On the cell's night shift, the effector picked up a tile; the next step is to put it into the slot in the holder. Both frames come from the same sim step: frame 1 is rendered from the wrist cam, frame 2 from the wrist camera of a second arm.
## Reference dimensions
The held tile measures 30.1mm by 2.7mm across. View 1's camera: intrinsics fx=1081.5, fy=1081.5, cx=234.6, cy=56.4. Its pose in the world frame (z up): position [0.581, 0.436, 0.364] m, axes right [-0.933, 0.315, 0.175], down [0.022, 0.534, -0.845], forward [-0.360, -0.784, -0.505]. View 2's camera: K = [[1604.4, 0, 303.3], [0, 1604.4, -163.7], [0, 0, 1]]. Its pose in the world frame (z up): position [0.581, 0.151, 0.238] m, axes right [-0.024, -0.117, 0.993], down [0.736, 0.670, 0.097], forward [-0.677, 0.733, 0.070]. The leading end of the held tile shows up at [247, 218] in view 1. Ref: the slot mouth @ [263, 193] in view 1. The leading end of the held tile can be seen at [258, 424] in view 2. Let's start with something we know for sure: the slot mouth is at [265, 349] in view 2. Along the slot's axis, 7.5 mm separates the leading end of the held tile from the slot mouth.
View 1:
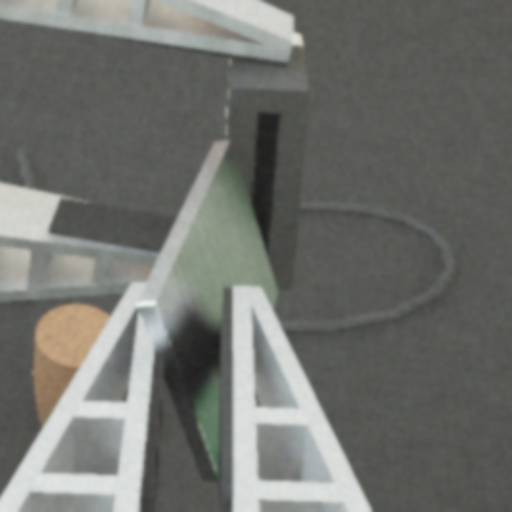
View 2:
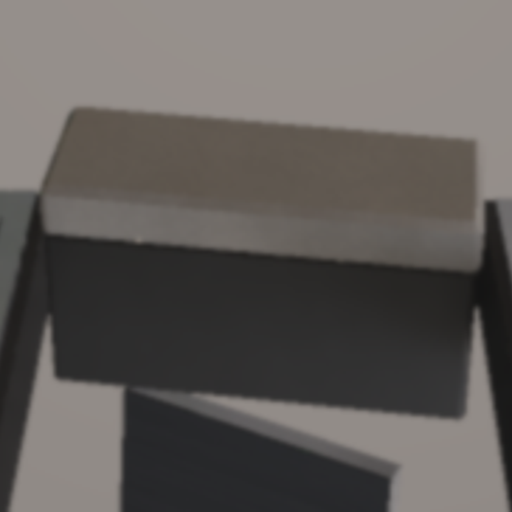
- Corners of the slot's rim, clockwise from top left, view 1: [258, 114], [279, 115], [267, 267], [247, 266]
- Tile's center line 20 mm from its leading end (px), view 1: [219, 291]
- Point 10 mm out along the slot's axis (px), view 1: [265, 226]
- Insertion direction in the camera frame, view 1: [0.00, -0.42, 0.91]
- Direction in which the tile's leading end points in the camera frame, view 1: [0.22, -0.42, 0.88]
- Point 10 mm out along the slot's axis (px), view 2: [264, 420]
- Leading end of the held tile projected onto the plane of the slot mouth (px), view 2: [259, 370]
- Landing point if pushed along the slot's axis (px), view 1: [246, 194]

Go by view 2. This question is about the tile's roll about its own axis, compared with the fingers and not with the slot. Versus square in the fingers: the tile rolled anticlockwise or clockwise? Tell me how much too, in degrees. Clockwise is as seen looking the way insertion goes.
Anticlockwise, 19.1 degrees

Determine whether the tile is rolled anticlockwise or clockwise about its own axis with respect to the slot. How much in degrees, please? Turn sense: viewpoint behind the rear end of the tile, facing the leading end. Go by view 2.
Anticlockwise, 19.0 degrees

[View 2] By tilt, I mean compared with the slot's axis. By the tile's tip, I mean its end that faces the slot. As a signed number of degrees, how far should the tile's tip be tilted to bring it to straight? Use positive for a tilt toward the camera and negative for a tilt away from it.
+12.7°

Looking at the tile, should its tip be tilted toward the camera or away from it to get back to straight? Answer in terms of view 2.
toward

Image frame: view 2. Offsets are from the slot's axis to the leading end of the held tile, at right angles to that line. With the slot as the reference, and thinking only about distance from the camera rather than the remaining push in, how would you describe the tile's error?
Closer to the camera than the target

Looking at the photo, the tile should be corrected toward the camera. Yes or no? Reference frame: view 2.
No
